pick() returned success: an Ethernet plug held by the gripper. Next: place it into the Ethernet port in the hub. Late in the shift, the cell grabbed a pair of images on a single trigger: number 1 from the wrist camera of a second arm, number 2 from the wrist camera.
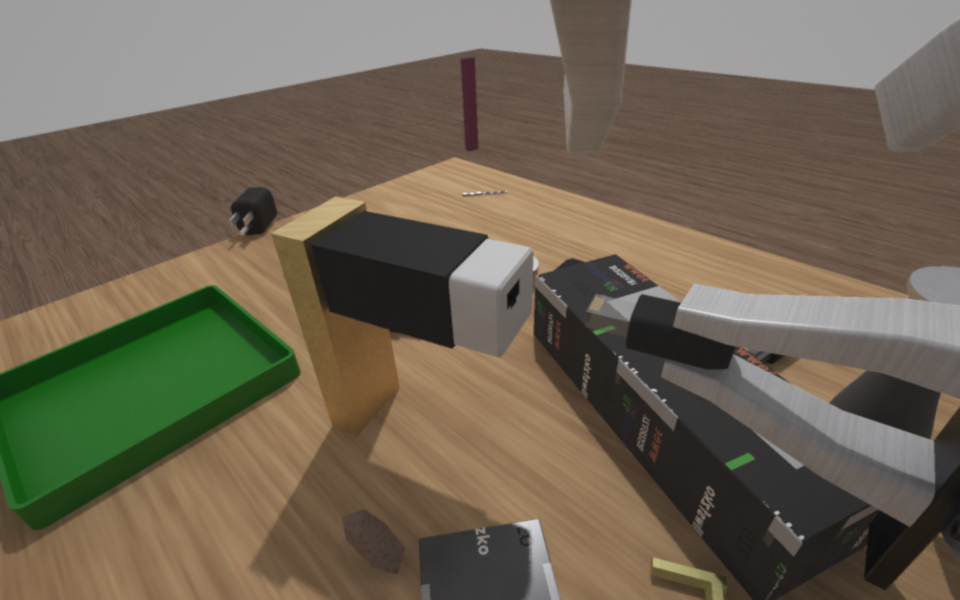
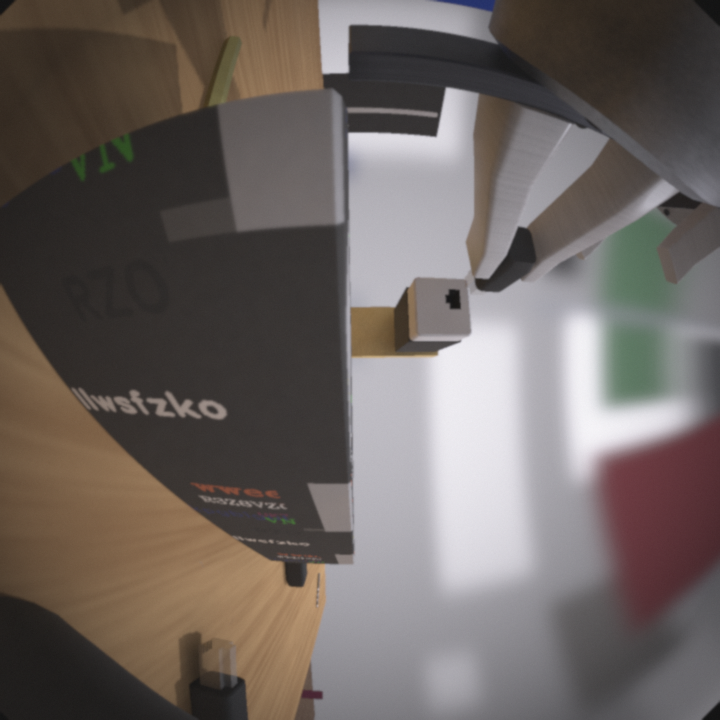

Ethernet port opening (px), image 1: (513, 293)
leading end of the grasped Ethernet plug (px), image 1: (590, 310)
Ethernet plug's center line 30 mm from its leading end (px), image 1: (679, 331)
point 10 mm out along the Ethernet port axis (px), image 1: (538, 299)
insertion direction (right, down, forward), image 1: [-0.90, -0.23, 0.38]
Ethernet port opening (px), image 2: (454, 299)
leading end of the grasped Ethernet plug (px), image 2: (474, 283)
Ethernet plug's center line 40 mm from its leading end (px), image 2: (513, 250)
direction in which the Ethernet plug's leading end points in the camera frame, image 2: [-0.01, 0.08, 1.00]
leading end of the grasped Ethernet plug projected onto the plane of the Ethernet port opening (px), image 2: (456, 299)
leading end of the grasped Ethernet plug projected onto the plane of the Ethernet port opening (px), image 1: (513, 291)
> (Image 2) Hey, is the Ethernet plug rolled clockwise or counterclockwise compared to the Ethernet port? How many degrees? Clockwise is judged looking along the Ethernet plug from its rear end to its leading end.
0 degrees
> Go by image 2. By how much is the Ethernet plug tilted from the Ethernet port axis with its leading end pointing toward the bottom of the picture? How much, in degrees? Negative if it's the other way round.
1
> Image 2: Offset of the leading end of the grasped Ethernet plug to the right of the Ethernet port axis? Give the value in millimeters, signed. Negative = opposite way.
0.9
